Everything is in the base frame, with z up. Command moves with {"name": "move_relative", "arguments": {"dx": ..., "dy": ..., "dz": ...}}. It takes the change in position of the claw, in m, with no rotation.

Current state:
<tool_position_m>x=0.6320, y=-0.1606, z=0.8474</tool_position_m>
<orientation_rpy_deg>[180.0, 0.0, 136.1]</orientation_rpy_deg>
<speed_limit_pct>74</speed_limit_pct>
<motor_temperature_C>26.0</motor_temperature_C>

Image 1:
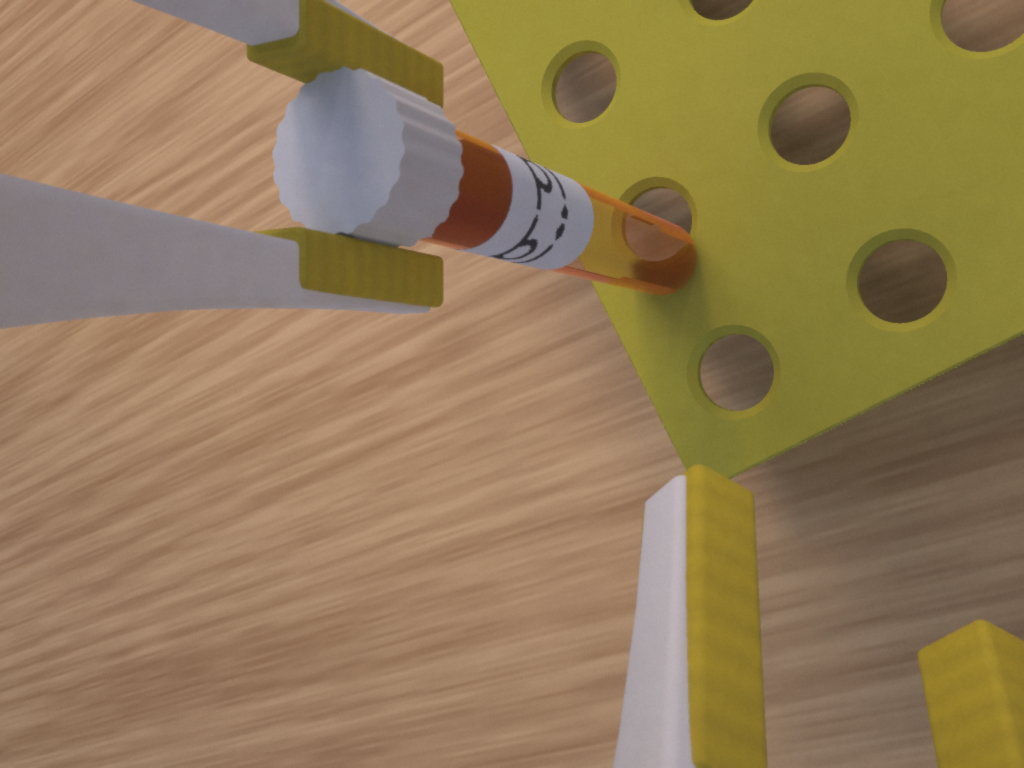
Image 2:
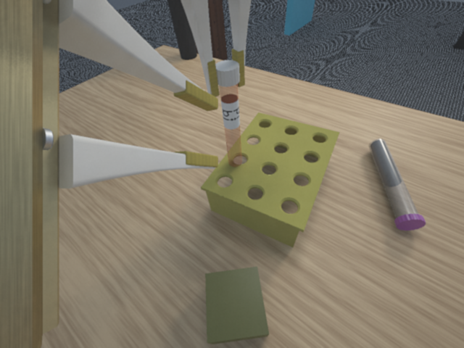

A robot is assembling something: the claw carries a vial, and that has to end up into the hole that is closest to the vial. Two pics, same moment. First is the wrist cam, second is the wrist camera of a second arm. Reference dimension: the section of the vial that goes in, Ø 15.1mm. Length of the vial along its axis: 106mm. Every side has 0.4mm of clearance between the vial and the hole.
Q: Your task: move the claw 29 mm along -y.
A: {"name": "move_relative", "arguments": {"dx": 0.0000, "dy": -0.0290, "dz": 0.0000}}
